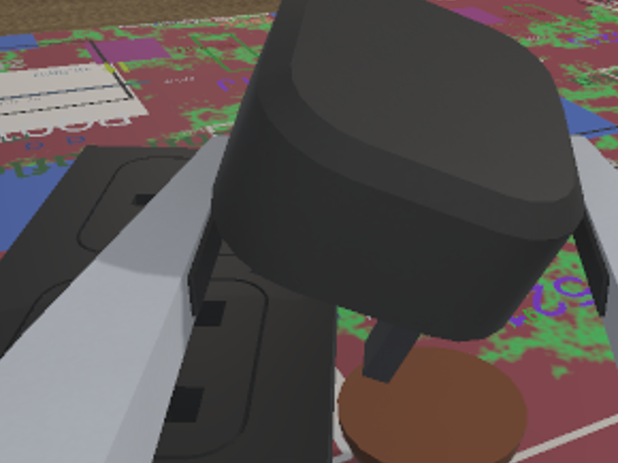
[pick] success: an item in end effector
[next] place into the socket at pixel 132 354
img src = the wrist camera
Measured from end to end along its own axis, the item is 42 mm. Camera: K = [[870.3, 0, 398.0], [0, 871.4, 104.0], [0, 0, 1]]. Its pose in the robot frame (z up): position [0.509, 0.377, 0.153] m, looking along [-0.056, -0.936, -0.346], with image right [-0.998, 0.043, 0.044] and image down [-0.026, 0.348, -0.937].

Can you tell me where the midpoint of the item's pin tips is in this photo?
(321,288)
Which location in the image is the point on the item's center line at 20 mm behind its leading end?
(371,196)
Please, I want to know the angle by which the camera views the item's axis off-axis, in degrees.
46.1
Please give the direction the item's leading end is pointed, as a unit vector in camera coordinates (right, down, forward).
[-0.40, 0.76, 0.52]
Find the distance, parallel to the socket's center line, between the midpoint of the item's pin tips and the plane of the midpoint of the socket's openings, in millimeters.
9 mm
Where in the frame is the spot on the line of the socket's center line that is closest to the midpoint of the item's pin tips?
(128,302)
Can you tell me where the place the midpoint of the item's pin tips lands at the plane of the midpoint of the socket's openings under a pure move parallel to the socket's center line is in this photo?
(321,338)
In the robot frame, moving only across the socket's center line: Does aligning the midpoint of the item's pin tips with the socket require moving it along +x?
yes
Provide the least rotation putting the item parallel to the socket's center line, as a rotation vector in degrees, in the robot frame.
[14, 21, 0]
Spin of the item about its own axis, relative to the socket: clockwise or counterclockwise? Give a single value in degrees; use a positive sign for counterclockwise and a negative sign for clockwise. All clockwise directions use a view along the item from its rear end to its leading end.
-1.3
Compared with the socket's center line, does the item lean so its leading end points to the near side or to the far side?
far side
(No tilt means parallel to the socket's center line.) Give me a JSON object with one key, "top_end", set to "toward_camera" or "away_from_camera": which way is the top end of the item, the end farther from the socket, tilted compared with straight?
{"top_end": "toward_camera"}
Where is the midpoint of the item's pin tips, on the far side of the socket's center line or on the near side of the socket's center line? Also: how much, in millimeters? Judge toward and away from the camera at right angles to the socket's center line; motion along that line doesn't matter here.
0 mm
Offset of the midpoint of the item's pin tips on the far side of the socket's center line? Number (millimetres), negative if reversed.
0
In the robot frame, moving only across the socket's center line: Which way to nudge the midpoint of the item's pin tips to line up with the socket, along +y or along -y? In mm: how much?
4 mm +y
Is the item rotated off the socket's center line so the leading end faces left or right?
left
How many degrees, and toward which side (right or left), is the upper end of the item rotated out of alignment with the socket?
17.9° to the right
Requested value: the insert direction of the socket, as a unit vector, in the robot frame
[0.00, 0.00, -1.00]
